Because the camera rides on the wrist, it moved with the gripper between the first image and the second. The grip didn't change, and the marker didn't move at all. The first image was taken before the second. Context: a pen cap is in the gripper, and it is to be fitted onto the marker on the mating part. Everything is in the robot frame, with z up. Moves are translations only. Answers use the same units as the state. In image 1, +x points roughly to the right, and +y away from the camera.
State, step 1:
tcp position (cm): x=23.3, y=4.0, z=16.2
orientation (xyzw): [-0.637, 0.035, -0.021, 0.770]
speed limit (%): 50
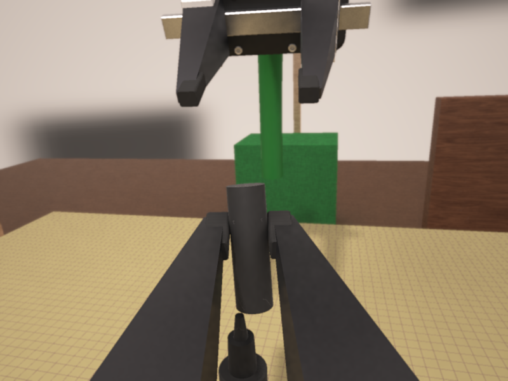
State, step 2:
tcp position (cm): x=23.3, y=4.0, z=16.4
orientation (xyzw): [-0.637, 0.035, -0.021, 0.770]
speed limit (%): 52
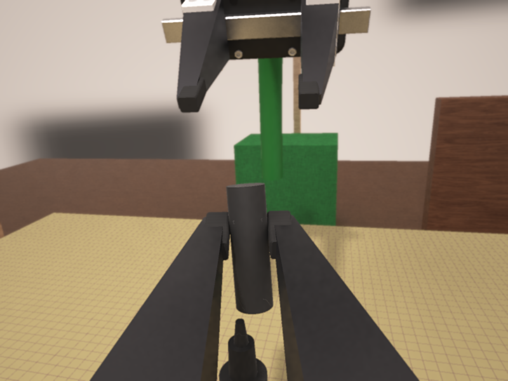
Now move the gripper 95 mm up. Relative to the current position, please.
x=0.0, y=0.0, z=9.5
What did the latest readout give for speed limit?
52%
